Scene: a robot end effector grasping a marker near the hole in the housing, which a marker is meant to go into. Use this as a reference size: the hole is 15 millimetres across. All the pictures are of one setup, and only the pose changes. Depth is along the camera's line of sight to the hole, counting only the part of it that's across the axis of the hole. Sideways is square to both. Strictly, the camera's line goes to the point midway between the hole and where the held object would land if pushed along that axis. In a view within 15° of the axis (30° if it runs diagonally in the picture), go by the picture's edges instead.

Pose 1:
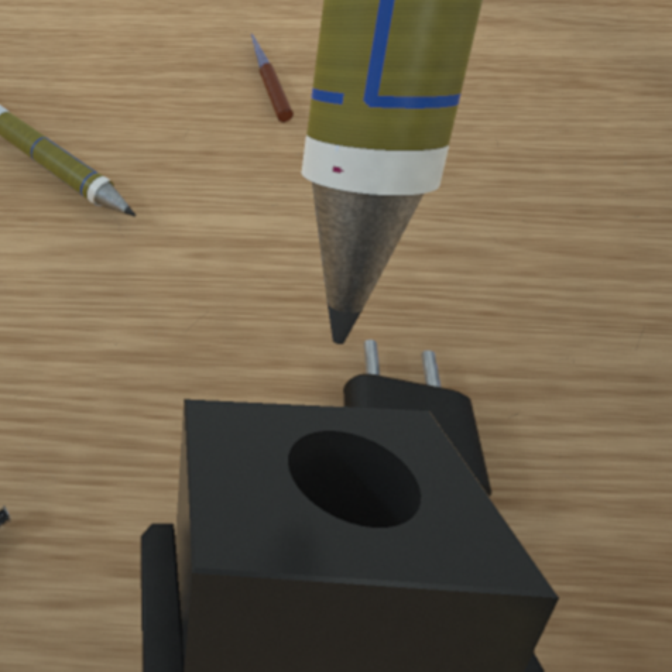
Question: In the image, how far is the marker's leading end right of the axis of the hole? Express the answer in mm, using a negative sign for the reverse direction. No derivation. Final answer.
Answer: -4
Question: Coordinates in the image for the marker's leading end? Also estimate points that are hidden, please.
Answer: [338, 341]
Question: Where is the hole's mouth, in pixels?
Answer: [351, 474]
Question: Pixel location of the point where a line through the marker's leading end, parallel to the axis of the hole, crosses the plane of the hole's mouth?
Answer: [318, 444]

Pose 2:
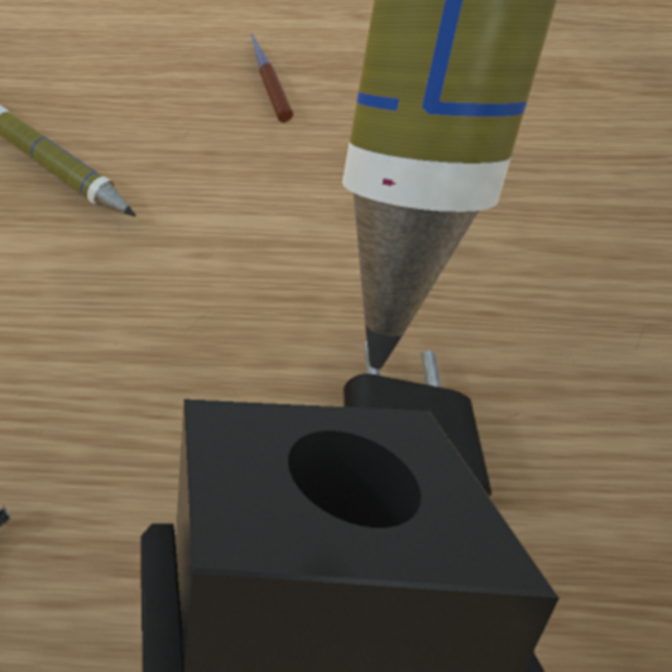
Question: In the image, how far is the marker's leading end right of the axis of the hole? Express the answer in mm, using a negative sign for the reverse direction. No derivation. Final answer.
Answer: 0
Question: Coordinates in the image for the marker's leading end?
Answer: [375, 366]
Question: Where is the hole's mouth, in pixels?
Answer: [351, 474]
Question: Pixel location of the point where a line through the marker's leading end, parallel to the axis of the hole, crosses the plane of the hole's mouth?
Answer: [351, 473]

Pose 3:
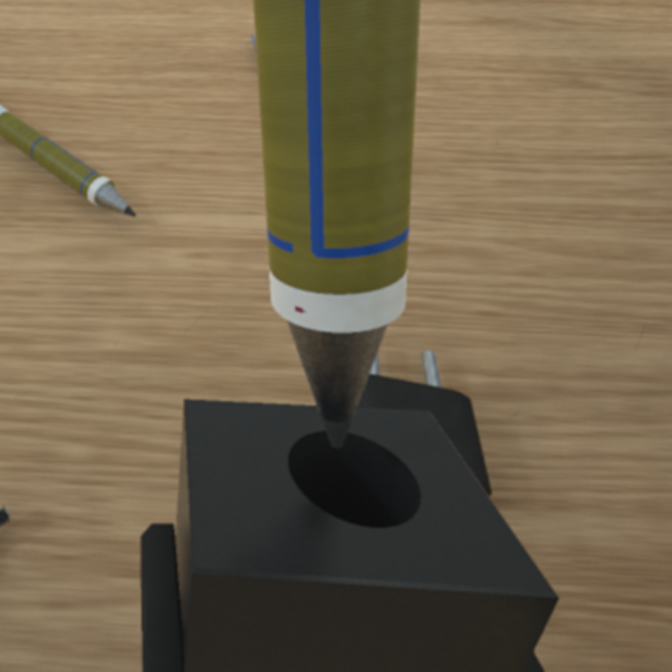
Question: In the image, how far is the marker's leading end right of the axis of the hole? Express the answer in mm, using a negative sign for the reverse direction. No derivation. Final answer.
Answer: -2
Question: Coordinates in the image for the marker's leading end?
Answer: [336, 443]
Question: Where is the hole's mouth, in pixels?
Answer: [351, 474]
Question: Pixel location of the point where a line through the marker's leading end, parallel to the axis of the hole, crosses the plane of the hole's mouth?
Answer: [331, 467]

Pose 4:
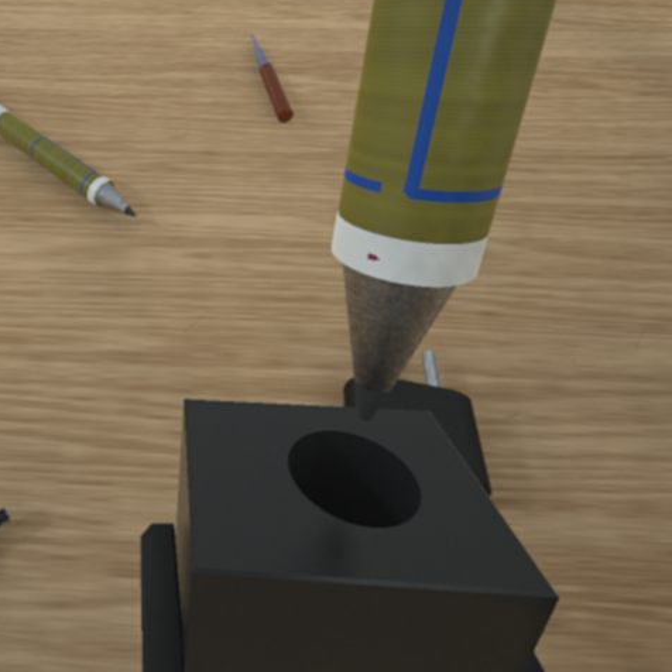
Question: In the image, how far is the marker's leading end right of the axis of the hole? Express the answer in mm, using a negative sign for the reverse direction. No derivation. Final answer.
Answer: 0
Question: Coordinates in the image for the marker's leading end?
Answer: [364, 417]
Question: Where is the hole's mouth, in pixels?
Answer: [351, 474]
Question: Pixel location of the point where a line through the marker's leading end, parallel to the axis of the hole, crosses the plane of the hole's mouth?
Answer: [351, 474]

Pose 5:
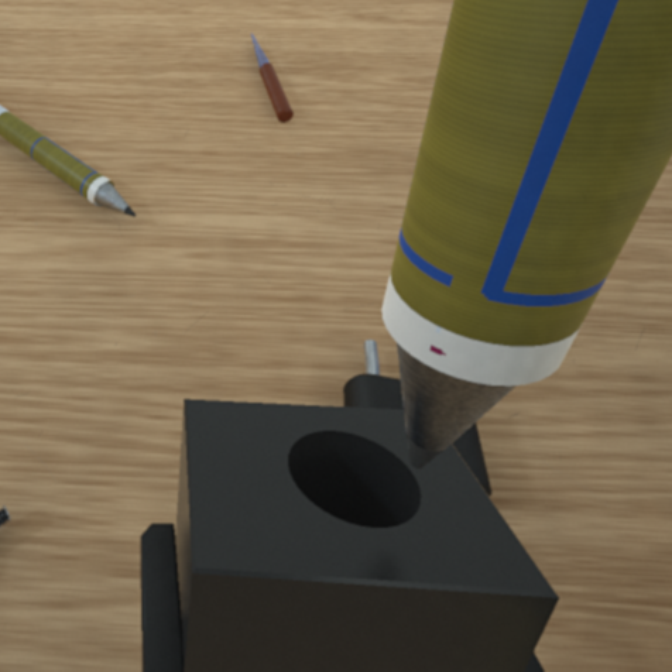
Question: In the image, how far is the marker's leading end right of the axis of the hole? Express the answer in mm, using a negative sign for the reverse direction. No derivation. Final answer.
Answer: 6
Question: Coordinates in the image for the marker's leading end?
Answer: [416, 463]
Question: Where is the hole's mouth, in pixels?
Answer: [351, 474]
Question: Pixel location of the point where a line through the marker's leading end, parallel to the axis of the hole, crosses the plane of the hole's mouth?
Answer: [402, 513]

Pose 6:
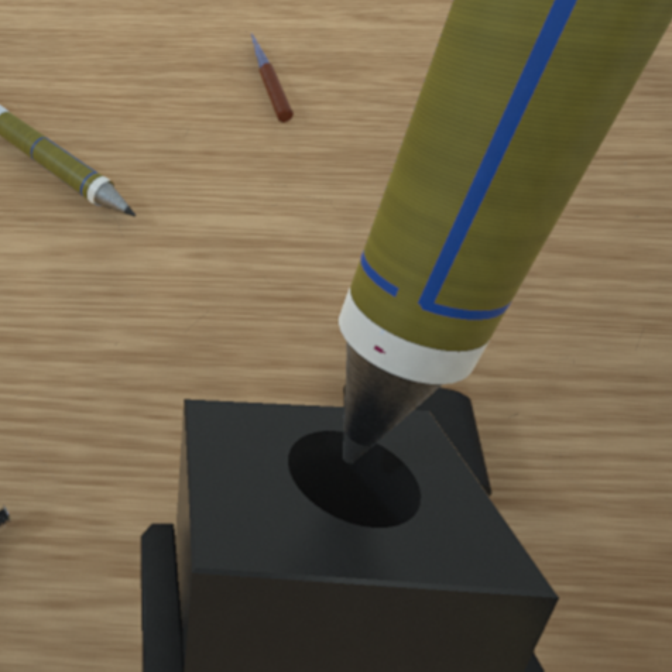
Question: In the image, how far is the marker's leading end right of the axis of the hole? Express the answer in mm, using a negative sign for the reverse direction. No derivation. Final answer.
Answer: -1
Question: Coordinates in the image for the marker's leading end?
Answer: [348, 459]
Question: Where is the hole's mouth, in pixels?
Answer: [351, 474]
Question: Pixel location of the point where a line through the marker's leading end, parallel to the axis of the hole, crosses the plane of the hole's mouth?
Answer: [348, 460]

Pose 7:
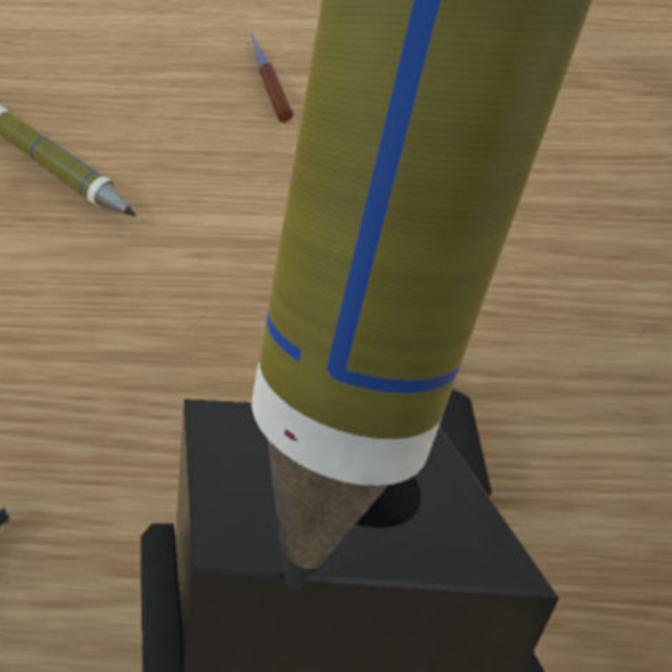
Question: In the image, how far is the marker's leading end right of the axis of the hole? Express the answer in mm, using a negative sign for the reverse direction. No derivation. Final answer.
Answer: -3
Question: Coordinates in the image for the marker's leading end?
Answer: [293, 583]
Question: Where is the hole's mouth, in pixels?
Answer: [351, 474]
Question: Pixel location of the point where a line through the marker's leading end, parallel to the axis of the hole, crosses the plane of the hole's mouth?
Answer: [291, 591]

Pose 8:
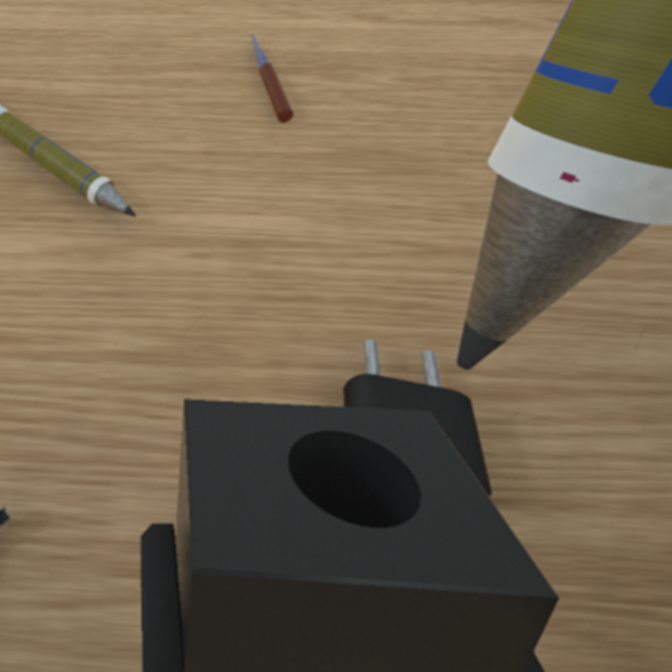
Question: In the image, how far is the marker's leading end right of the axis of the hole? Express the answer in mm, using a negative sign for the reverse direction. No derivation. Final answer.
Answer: 8
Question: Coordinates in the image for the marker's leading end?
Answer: [463, 365]
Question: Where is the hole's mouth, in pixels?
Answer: [351, 474]
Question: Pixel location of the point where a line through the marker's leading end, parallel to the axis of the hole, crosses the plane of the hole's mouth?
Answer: [423, 497]
